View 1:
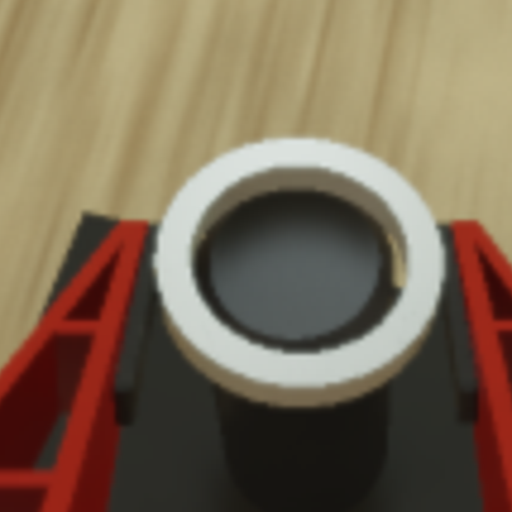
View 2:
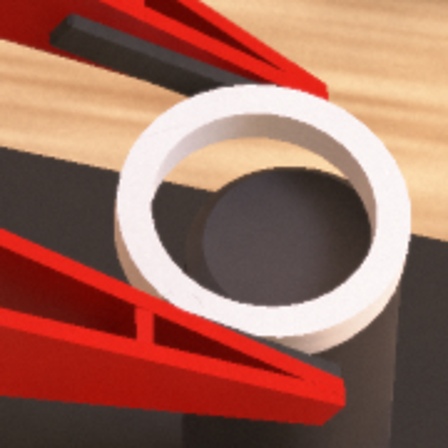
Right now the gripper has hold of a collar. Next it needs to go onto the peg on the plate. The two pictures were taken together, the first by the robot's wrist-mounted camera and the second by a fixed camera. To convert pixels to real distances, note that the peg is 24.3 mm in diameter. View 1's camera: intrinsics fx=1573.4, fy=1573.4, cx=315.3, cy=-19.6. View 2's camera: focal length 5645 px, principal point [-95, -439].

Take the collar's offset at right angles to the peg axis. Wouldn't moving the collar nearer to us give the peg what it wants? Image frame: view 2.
No
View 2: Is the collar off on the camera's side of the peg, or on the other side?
the camera's side
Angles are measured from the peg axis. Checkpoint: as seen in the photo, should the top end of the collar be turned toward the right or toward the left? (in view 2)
left
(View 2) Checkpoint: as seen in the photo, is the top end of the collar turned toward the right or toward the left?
right
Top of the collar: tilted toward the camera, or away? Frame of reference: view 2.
Toward
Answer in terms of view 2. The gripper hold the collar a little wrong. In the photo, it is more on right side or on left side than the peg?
Left side
